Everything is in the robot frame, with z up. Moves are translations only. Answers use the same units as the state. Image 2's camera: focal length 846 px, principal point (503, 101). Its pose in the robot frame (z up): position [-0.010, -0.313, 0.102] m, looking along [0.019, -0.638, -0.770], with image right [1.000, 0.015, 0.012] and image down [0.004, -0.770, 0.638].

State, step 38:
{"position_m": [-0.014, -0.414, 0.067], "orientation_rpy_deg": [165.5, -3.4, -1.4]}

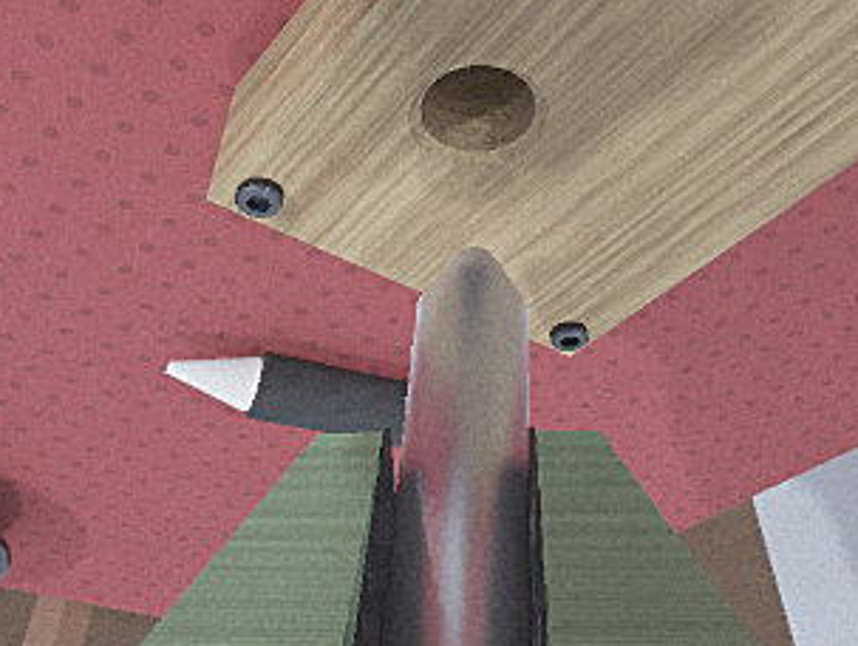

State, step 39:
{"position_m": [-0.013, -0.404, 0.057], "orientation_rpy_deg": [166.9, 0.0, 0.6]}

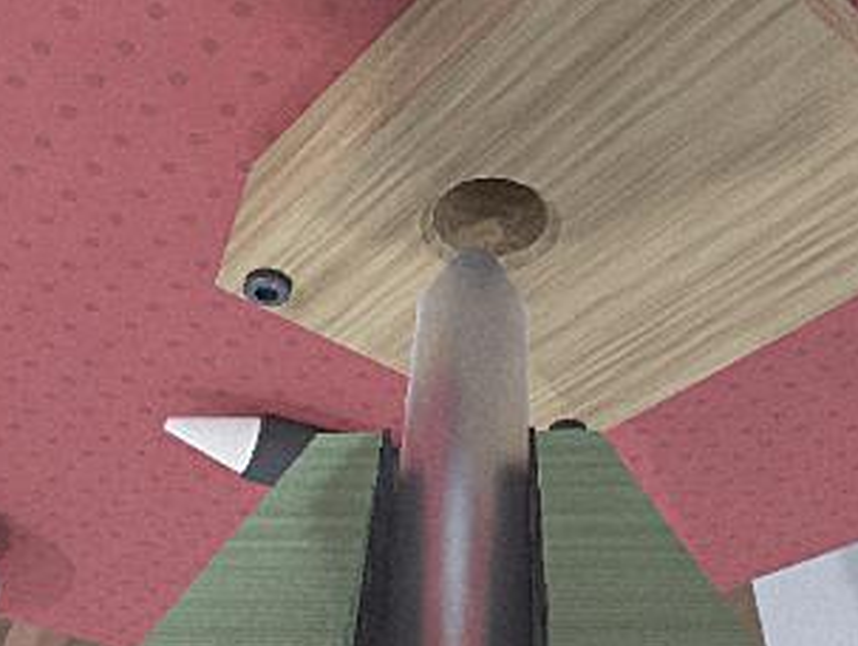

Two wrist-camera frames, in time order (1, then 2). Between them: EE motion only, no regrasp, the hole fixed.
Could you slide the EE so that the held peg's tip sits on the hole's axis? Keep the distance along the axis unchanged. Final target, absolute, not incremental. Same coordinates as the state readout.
[-0.011, -0.399, 0.057]
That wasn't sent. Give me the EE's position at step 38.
[-0.014, -0.414, 0.067]
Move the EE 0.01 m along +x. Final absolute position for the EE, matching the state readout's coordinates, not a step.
[-0.003, -0.404, 0.057]
